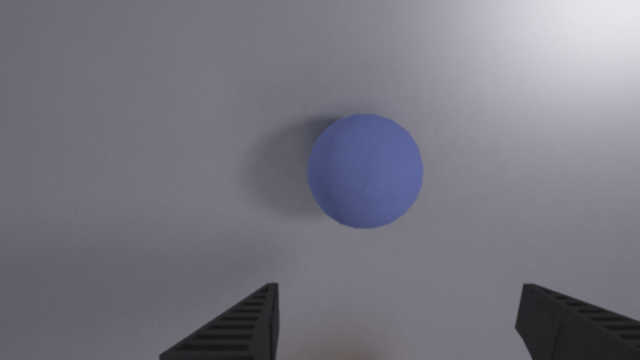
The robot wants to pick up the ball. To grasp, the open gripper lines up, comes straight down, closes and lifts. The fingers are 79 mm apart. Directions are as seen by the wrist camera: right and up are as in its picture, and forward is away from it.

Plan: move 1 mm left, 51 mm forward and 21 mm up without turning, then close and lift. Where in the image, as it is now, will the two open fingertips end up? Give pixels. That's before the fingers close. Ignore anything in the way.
(288, 223) and (460, 224)

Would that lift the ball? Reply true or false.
false
